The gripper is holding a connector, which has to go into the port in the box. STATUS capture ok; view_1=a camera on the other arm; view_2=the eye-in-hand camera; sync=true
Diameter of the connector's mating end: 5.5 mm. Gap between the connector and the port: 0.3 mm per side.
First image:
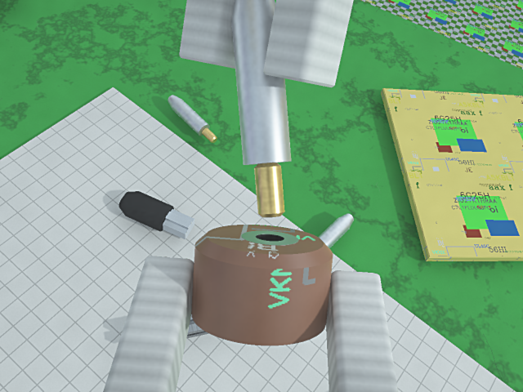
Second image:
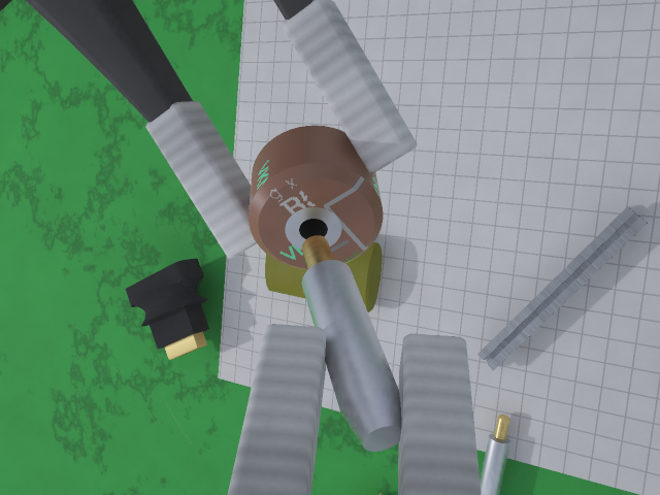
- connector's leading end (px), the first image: (271, 216)
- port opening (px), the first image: (270, 237)
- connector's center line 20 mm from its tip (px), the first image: (263, 118)
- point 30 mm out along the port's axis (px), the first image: (281, 89)
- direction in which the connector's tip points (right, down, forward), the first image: [0.08, 0.99, 0.06]
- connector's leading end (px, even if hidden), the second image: (314, 243)
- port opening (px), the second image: (313, 229)
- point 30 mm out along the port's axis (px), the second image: (318, 338)
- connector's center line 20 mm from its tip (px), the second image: (338, 312)
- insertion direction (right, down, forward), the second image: [-0.06, -0.66, 0.75]
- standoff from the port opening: 4.5 mm
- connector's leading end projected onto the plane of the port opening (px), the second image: (313, 229)
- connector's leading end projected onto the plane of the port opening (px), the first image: (269, 237)
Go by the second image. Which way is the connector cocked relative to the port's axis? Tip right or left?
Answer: left
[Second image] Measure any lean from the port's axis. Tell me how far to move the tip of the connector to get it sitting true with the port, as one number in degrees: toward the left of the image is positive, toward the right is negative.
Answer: -11°
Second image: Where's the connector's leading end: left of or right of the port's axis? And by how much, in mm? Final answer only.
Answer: 0.0 mm
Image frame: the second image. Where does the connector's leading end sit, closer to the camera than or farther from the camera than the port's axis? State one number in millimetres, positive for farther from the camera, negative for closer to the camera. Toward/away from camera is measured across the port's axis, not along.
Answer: 0.0
